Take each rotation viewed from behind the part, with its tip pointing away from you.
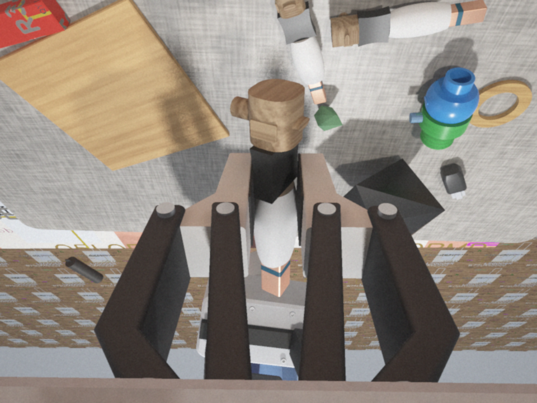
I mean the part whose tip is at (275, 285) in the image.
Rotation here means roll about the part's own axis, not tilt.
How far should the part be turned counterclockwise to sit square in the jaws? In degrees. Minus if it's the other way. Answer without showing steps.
+29
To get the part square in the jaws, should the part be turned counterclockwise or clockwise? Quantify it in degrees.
Counterclockwise, 29°
